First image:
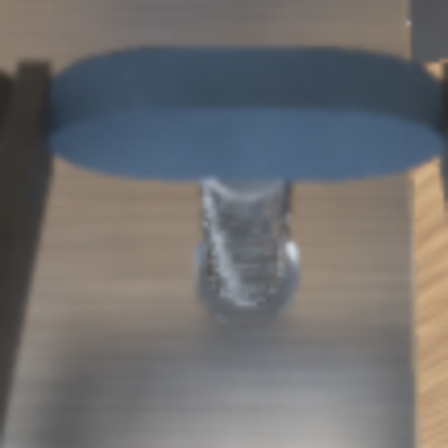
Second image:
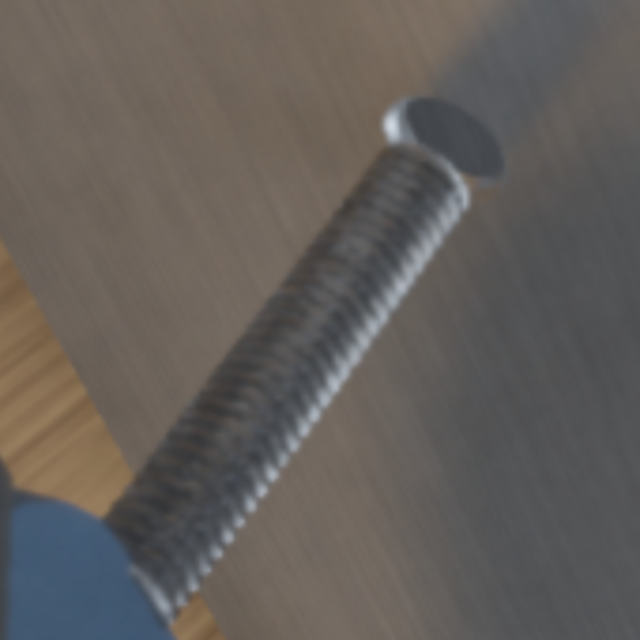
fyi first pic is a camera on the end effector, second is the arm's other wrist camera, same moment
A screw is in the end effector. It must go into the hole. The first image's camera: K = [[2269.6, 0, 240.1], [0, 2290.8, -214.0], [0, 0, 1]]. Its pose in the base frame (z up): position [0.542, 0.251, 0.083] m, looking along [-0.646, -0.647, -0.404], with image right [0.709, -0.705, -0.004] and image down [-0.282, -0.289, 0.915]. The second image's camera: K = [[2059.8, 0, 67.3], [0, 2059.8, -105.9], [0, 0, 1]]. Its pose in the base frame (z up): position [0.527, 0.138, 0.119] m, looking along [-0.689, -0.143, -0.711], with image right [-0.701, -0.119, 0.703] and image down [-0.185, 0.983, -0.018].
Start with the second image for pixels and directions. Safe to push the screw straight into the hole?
Yes. It's lined up and straight, so push it straight in.
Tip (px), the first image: [246, 264]
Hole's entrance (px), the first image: [246, 272]
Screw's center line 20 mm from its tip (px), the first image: [246, 197]
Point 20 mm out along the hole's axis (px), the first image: [246, 207]
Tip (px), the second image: [425, 177]
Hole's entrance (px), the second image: [446, 149]
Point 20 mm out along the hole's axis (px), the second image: [269, 389]
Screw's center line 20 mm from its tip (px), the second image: [244, 424]
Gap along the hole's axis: 0.26 cm
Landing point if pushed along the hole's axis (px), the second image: [446, 149]
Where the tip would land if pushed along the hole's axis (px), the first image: [246, 272]
